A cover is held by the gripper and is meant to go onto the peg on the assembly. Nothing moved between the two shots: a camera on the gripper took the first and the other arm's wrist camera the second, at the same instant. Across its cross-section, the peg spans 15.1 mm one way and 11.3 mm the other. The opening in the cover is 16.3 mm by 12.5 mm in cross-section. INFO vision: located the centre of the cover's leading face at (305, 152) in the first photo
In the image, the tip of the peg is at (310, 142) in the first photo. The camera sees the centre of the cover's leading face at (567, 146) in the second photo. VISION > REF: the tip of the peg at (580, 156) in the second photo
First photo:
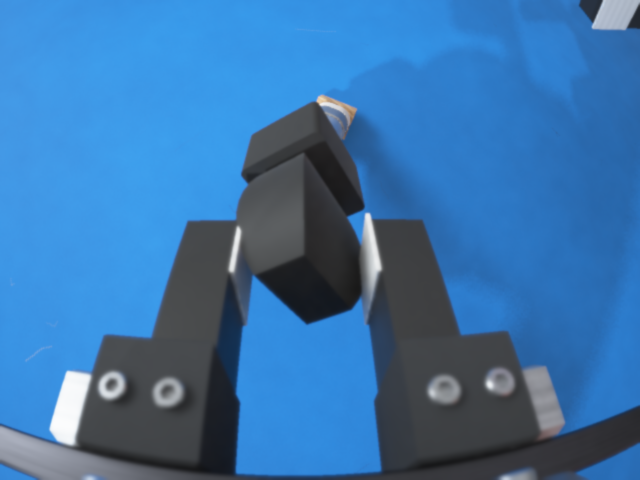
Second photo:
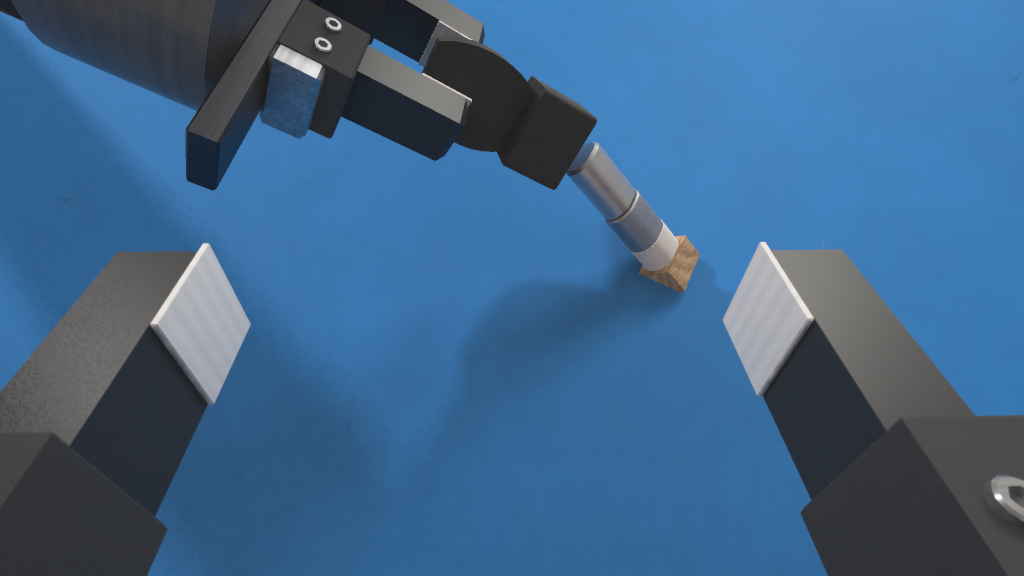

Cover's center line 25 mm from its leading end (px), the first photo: (305, 205)
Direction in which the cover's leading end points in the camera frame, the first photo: [-0.03, -0.69, 0.72]
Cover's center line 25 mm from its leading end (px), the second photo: (501, 110)
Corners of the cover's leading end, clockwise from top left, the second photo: (578, 103), (599, 119), (554, 192), (540, 169)
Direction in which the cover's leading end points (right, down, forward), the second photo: [0.86, 0.34, 0.38]
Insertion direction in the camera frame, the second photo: [0.65, 0.59, 0.47]
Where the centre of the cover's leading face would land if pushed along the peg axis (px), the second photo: (576, 157)
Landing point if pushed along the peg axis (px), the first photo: (308, 148)

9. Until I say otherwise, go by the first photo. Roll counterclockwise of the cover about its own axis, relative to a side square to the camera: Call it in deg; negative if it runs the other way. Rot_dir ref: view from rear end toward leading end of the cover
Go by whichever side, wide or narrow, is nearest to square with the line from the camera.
+30

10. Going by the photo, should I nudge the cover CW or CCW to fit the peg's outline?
Nudge it 41° CCW.

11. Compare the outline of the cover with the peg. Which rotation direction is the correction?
Counterclockwise

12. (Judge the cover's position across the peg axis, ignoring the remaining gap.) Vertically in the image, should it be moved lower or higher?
Higher

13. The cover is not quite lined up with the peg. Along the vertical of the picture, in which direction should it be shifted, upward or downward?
Upward

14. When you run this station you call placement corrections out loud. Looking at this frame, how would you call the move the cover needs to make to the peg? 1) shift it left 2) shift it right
2

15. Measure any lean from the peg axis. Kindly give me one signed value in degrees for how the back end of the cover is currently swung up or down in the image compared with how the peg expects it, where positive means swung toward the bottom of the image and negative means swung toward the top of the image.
+16°

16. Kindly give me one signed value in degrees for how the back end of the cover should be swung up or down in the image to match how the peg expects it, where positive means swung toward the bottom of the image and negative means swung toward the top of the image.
-16°

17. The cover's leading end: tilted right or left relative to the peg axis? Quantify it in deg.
10° left

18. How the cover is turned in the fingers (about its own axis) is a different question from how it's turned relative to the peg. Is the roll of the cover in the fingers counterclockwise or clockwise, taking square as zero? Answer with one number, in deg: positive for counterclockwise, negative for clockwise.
+30

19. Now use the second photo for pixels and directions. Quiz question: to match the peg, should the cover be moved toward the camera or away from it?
Toward it
